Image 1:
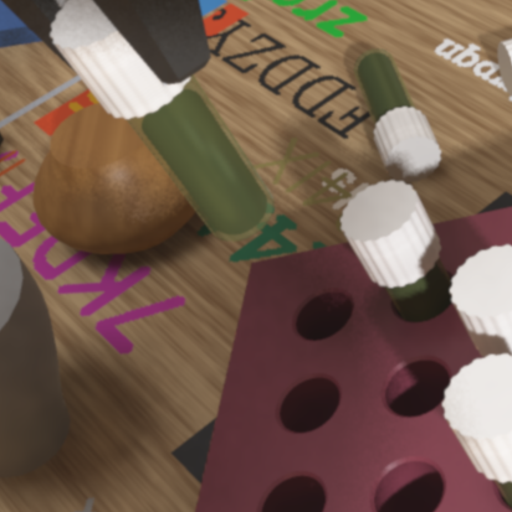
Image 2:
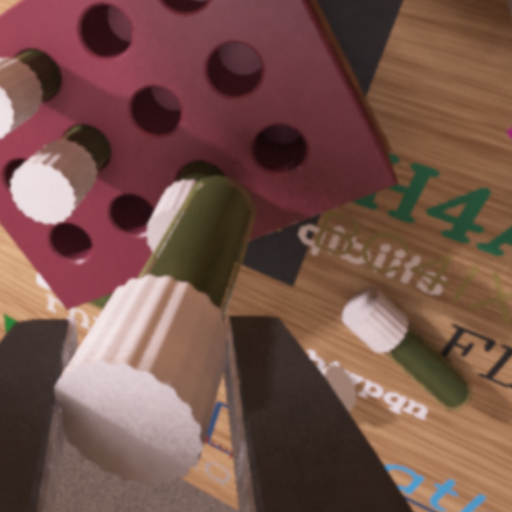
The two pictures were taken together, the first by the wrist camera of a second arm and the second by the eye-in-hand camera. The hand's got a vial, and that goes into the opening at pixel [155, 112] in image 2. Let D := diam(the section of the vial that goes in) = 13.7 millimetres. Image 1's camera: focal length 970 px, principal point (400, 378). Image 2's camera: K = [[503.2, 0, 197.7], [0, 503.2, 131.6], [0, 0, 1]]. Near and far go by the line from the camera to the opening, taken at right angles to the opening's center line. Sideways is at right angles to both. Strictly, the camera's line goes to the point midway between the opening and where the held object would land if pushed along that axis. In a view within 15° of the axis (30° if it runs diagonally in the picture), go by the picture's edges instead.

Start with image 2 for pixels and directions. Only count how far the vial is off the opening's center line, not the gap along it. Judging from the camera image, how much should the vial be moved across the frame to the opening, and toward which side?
23.6 mm toward the left

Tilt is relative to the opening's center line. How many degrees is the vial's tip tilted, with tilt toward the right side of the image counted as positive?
4°
